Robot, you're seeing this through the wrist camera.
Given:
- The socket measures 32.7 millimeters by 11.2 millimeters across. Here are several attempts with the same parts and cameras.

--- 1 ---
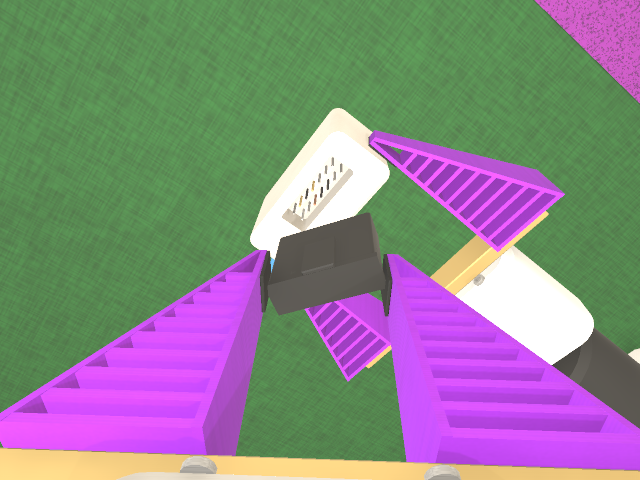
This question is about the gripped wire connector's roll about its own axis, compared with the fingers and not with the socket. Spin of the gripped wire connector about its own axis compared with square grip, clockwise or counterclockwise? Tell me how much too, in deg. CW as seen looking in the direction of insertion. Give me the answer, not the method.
counterclockwise, 21°
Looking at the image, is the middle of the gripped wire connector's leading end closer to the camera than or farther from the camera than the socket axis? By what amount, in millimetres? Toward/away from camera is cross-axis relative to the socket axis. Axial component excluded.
farther, 4.9 mm
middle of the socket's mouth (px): (316, 195)

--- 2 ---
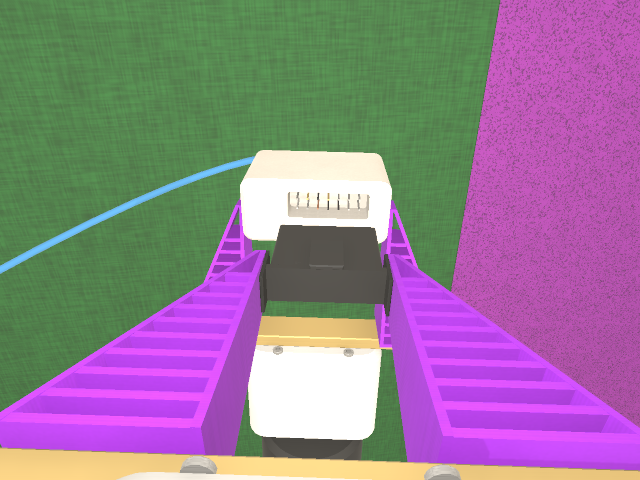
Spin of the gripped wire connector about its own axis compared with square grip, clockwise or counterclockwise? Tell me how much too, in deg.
0°
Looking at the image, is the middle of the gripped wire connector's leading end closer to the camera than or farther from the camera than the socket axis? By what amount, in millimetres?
0.0 mm
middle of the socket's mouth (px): (328, 205)

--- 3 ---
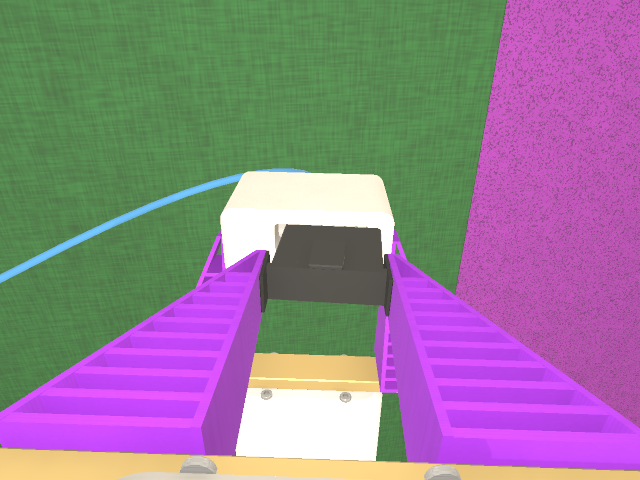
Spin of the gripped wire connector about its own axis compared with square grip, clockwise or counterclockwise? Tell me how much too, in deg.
counterclockwise, 1°
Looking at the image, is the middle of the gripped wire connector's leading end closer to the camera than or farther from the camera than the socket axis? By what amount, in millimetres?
closer, 1.6 mm
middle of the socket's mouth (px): (321, 239)

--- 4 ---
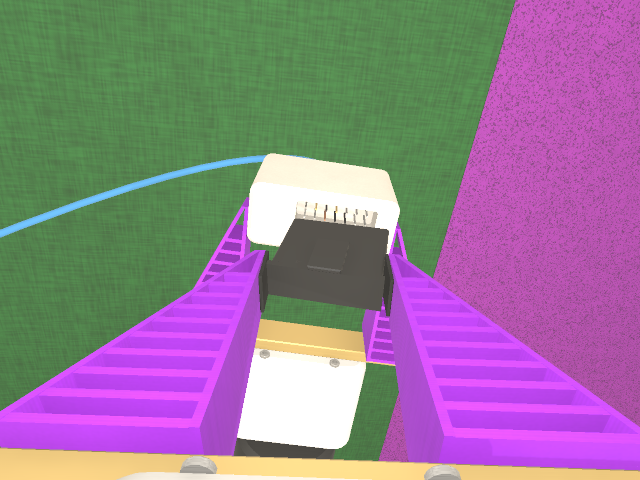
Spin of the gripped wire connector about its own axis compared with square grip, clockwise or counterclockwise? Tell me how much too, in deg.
0°
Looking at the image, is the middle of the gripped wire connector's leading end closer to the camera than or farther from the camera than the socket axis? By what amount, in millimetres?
closer, 6.4 mm
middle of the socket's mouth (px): (335, 218)

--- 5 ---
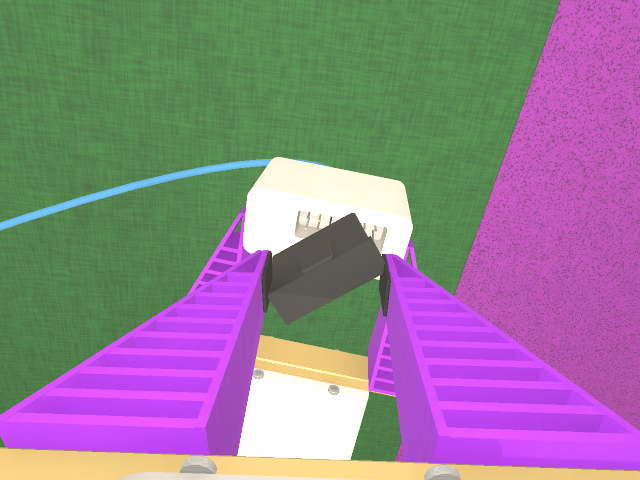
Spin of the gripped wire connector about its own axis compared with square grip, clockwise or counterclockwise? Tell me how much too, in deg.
counterclockwise, 30°
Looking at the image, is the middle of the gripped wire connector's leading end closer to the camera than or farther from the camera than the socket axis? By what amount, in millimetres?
farther, 2.0 mm
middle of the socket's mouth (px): (340, 232)

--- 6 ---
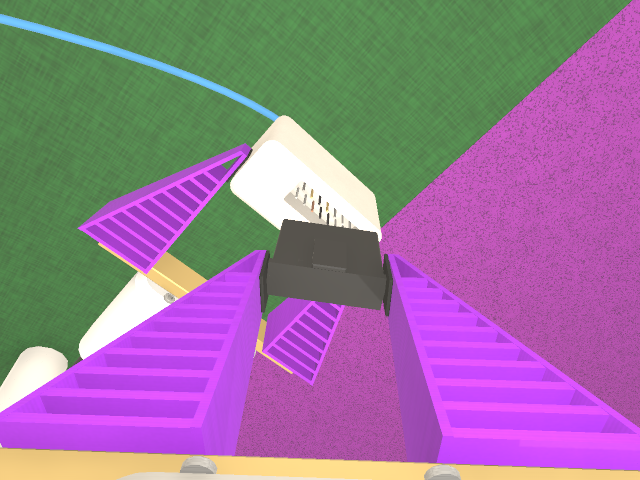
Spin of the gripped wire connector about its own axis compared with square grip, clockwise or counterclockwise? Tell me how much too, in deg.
clockwise, 7°
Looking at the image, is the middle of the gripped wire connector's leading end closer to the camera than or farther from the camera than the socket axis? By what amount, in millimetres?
closer, 3.0 mm
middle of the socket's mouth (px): (323, 216)

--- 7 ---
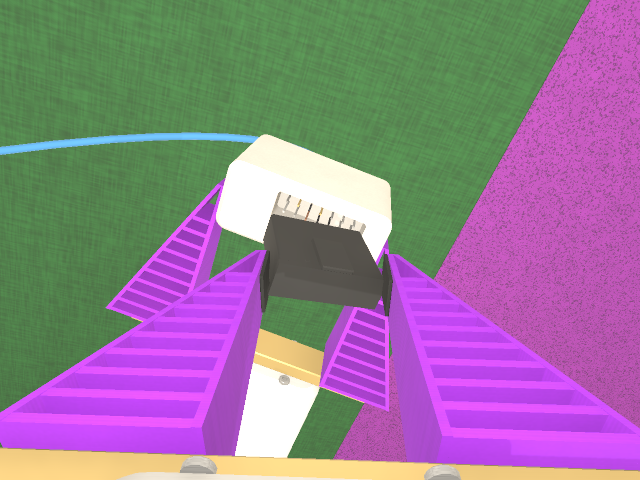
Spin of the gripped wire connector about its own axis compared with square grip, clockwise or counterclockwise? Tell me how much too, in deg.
clockwise, 19°
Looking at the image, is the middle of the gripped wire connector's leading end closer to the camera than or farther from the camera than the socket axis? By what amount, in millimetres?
farther, 2.5 mm
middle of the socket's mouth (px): (317, 221)

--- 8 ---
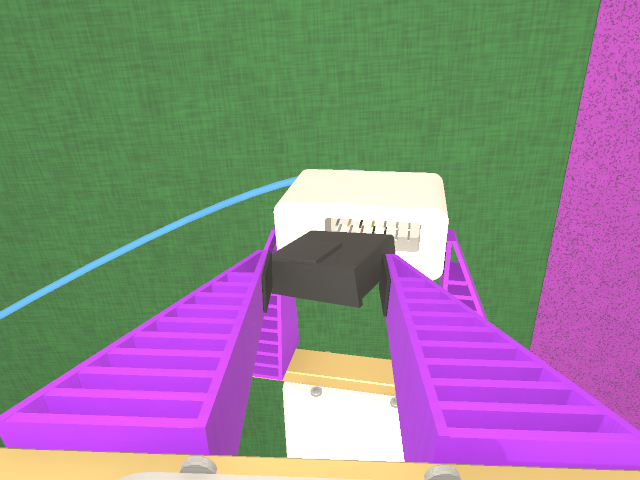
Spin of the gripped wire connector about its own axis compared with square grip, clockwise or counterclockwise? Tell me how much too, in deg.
counterclockwise, 12°
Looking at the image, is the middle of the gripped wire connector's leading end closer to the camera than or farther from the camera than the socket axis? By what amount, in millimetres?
farther, 3.2 mm
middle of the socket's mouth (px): (371, 235)
